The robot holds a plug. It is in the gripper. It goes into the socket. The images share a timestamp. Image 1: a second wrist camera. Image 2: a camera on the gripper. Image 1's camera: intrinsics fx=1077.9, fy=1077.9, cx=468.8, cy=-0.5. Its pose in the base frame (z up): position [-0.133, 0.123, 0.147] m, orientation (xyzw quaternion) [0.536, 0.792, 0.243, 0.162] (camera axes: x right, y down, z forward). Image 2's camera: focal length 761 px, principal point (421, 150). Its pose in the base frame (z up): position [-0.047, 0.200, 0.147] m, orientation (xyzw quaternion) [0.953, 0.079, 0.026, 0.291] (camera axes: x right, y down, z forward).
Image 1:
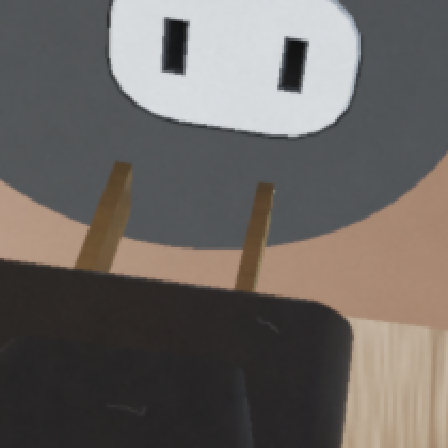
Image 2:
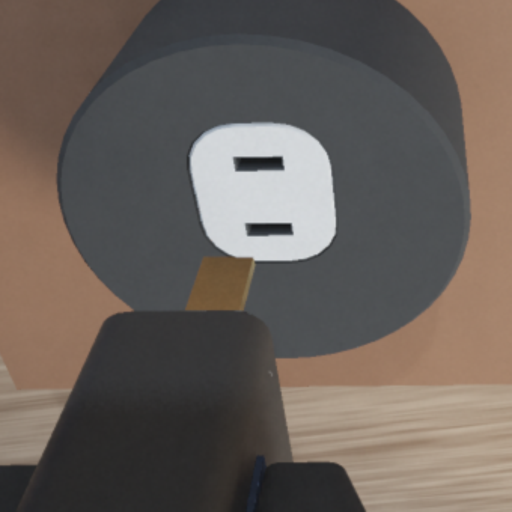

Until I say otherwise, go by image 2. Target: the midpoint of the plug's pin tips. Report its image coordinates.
(237, 295)
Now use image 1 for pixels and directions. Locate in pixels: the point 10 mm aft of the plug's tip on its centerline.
(169, 279)
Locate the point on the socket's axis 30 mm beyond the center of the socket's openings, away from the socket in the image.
(171, 269)
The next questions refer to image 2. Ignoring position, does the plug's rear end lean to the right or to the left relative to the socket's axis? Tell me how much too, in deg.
0 degrees
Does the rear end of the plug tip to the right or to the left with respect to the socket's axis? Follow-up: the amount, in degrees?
0 degrees
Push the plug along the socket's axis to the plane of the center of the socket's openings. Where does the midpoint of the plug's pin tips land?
(264, 197)
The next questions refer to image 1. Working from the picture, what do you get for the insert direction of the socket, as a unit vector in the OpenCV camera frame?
[0.00, -0.56, 0.83]
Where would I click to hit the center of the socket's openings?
(234, 56)
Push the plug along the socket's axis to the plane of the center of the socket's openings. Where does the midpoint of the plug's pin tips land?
(234, 56)
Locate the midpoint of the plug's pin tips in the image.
(194, 194)
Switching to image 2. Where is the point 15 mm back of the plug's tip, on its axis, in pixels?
(211, 389)
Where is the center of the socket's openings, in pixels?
(264, 197)
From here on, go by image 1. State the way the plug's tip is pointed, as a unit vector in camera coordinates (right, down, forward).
[0.00, -0.56, 0.83]
